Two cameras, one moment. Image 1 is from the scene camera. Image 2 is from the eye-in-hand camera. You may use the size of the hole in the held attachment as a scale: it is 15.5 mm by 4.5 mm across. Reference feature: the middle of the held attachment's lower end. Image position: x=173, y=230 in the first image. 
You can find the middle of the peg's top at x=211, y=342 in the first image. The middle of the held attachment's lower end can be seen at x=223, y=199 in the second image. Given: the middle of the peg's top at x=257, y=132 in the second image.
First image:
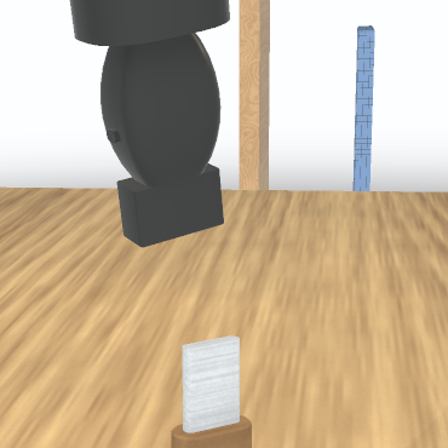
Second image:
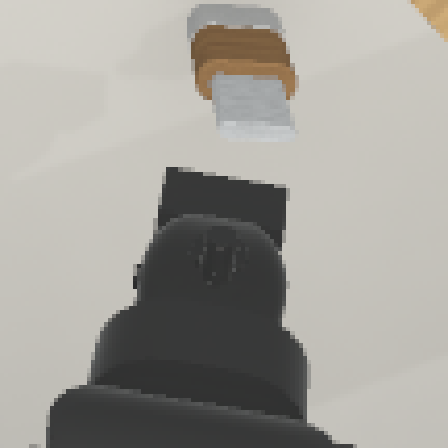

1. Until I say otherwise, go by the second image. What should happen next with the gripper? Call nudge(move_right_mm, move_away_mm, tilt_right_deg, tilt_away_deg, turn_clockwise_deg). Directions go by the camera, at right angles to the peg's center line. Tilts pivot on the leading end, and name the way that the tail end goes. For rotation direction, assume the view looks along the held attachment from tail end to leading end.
nudge(7.9, 3.5, 10, -2, -2)
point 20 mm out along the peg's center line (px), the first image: x=210, y=255
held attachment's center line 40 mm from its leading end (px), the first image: x=153, y=46
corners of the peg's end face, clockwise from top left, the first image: x=179, y=345, x=233, y=335, x=242, y=339, x=187, y=349
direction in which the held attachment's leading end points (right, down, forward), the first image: [0.14, 0.92, 0.38]
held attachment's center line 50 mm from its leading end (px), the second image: x=195, y=408
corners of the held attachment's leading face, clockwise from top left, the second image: x=166, y=164, x=288, y=186, x=278, y=233, x=159, y=211
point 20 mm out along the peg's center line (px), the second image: x=269, y=187
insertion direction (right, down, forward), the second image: [-0.07, -0.65, 0.76]
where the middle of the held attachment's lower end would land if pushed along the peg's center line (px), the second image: x=211, y=124
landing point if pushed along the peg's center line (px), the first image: x=175, y=347
